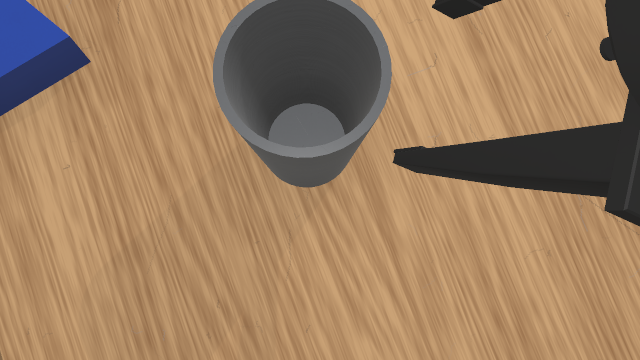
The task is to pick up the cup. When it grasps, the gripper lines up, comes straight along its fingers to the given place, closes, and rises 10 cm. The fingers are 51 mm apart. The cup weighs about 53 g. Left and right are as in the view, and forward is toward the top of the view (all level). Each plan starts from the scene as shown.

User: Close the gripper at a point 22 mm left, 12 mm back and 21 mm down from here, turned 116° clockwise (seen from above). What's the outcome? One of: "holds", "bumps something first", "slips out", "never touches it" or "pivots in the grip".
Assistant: holds

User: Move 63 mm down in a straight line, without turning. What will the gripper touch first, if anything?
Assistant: Nothing

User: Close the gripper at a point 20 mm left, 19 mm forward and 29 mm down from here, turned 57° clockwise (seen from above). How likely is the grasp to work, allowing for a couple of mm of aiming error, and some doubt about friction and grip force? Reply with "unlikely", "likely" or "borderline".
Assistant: likely

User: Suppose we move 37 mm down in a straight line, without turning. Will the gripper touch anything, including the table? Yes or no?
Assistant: No
